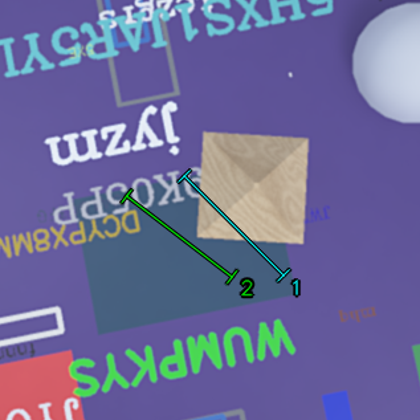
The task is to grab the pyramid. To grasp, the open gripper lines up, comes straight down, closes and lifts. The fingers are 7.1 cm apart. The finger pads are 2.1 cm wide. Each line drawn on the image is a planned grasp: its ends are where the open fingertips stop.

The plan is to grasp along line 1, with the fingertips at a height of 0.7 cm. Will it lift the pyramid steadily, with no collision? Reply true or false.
false
